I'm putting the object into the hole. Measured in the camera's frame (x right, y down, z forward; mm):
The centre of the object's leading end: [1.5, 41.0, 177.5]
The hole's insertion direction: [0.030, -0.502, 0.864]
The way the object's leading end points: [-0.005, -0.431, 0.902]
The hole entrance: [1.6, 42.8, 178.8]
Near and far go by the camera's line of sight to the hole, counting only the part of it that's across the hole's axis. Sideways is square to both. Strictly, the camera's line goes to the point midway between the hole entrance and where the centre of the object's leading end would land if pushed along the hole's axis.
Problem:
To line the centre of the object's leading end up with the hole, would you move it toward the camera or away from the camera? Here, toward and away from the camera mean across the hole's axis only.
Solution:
Away

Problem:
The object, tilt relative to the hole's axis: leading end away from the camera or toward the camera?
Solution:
Away

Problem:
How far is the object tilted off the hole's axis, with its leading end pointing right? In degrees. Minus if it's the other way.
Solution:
-2
